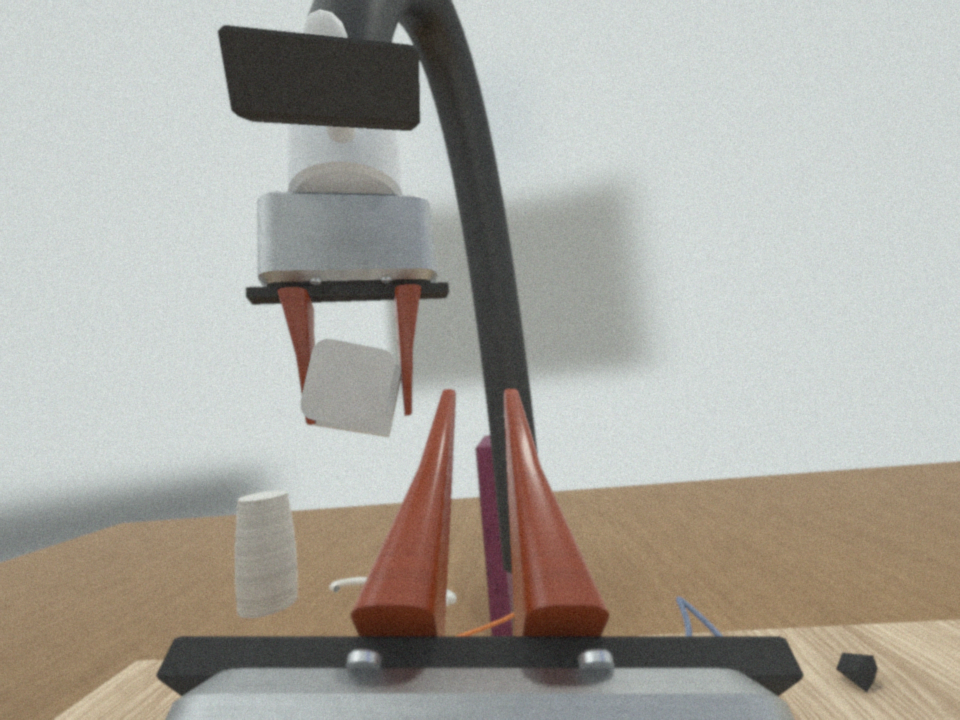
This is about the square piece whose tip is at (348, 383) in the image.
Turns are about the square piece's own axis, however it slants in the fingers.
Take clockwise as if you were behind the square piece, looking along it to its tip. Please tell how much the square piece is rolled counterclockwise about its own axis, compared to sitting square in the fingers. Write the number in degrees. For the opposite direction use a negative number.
15
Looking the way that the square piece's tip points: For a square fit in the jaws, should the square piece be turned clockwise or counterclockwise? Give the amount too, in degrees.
clockwise, 15 degrees
